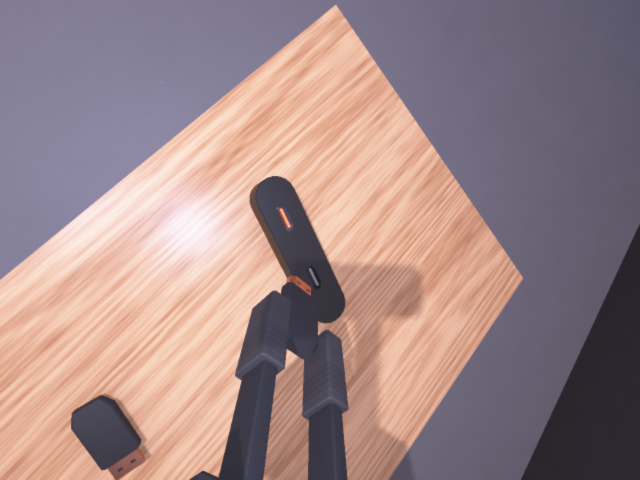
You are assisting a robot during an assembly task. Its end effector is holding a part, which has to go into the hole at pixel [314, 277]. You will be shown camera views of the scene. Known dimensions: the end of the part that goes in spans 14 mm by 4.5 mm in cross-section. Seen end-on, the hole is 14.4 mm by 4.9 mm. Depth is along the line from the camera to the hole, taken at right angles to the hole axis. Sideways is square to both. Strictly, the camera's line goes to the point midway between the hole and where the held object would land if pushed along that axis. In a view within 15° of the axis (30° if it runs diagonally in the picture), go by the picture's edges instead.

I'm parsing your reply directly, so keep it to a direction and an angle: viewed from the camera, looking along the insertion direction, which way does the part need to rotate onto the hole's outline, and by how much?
clockwise 24°

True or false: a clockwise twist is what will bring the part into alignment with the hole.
True

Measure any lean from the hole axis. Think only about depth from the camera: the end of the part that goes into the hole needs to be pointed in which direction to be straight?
Toward the camera

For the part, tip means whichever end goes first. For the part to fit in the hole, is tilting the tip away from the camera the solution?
No

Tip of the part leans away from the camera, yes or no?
Yes

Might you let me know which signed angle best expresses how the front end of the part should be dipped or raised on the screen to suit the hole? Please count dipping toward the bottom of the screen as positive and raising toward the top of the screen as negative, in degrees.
+32°

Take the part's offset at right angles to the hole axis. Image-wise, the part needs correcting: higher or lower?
Higher

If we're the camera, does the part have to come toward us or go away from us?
away from us

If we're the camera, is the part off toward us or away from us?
toward us

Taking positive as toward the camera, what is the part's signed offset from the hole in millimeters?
+13 mm
